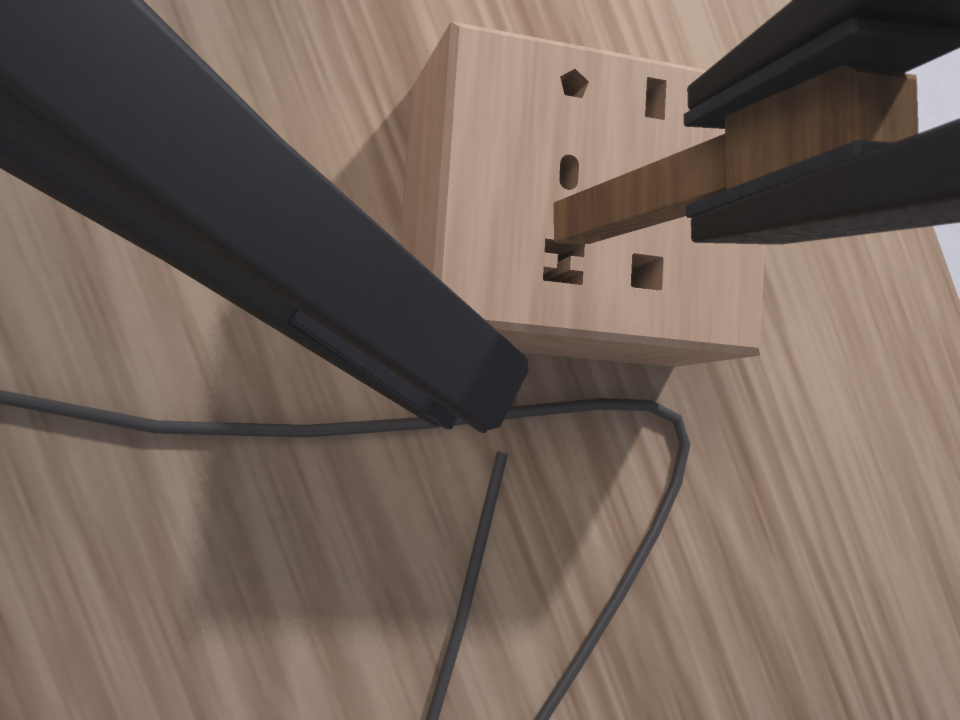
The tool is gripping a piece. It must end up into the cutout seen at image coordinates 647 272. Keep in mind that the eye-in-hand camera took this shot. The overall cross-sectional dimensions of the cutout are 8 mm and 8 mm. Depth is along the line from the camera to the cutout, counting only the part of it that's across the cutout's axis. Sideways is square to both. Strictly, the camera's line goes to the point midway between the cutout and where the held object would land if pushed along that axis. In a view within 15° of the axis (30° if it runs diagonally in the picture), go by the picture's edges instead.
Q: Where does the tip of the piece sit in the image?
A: (571, 223)
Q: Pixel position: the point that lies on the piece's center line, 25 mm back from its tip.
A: (643, 198)
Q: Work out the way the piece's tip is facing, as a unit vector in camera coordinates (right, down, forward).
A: [-0.38, 0.03, 0.92]
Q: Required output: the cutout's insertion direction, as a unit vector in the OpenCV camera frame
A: [-0.27, 0.07, 0.96]
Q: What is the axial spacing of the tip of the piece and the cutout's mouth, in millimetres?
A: 35 mm
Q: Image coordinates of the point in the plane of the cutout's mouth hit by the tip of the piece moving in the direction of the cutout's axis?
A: (514, 255)
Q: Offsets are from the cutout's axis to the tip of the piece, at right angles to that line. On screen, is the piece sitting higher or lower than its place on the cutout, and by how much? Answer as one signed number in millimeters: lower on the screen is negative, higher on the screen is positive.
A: +16 mm
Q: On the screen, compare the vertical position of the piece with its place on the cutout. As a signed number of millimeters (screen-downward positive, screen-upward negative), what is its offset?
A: -16 mm
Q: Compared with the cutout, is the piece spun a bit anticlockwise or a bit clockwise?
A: anticlockwise
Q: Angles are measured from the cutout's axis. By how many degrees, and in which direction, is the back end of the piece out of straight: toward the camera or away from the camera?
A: 5°, away from the camera
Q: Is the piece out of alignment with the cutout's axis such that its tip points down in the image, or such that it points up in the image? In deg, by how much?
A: Up, 5 degrees
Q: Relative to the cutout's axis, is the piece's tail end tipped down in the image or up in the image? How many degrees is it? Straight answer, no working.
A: Down, 5 degrees
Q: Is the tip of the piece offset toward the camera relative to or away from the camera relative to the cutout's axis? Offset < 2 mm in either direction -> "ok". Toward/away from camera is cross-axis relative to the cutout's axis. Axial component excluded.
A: Toward
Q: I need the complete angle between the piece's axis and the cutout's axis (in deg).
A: 7 degrees
